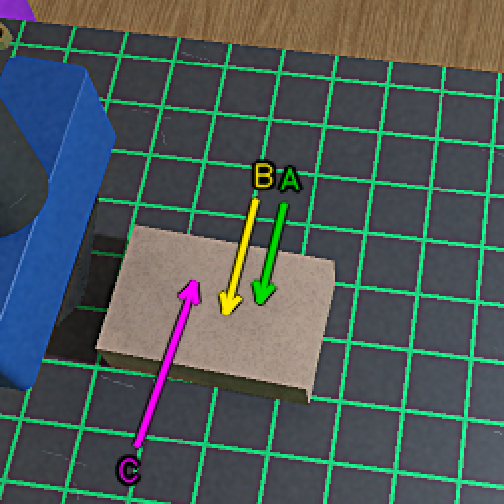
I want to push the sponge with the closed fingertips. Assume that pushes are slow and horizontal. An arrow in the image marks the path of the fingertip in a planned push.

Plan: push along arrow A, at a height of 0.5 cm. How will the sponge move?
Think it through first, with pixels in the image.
The push goes from (283, 205) to (260, 300).
In the image, it goes mostly down.
The center of mass is at (221, 314). Projected to the push's height, it's at (223, 320).
The push's line passes right of the center of mass.
Pushing down, right of the center of mass, turns it clockwise.
Answer: It slides, and turns clockwise by about 10° (seen from above).
